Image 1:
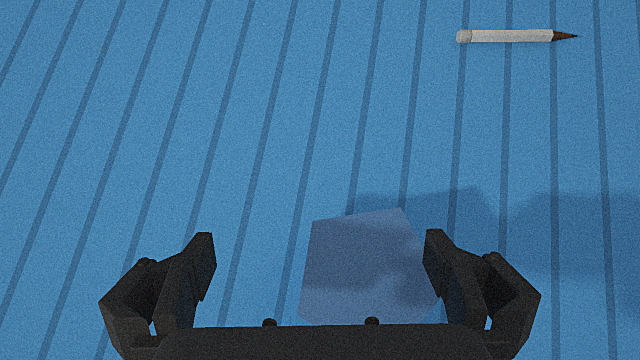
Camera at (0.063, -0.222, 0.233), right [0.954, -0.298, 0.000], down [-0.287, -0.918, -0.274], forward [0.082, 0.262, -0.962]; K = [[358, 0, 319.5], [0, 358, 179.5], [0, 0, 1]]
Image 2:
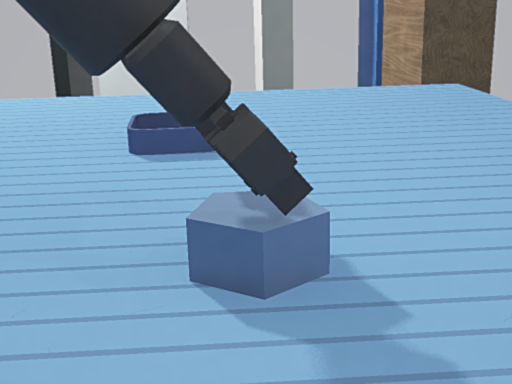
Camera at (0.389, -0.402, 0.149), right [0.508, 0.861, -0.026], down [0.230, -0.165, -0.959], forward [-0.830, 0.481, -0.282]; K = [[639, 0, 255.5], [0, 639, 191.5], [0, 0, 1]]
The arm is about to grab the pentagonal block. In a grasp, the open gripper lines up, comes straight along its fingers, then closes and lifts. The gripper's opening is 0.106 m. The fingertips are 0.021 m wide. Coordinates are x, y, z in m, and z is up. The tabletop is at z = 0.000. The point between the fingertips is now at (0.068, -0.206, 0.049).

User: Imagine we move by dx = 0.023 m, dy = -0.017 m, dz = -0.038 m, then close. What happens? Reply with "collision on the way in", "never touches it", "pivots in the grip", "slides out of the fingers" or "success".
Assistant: success

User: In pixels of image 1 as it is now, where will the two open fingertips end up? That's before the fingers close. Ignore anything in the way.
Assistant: (276, 269) and (453, 266)
